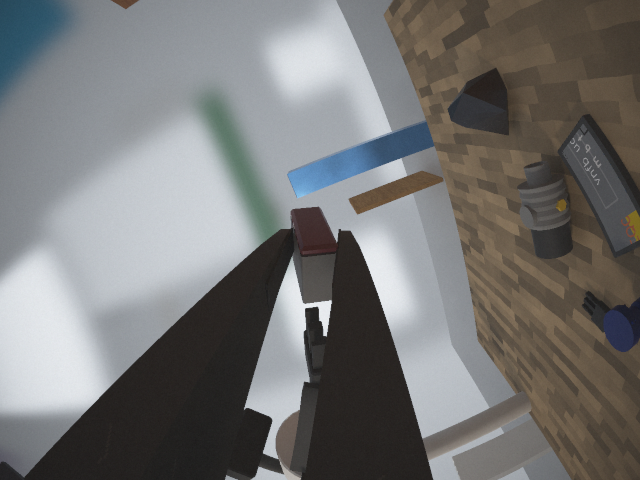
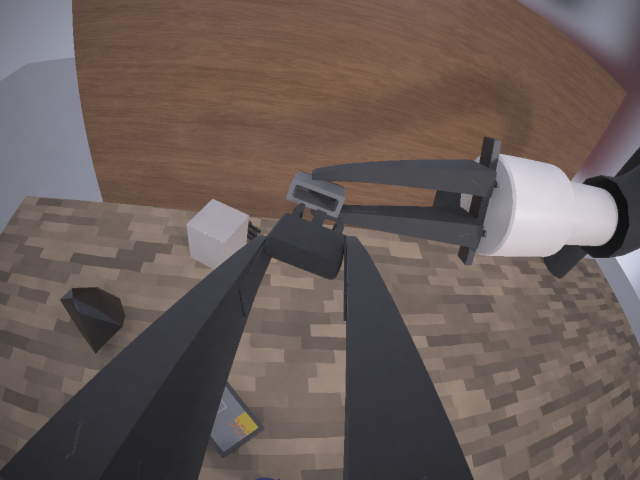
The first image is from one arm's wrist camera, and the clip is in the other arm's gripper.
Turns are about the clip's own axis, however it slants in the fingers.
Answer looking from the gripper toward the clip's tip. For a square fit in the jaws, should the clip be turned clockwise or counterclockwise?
counterclockwise
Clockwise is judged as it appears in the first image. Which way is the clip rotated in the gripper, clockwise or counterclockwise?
counterclockwise
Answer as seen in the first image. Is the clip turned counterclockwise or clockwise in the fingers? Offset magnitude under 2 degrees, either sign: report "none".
counterclockwise
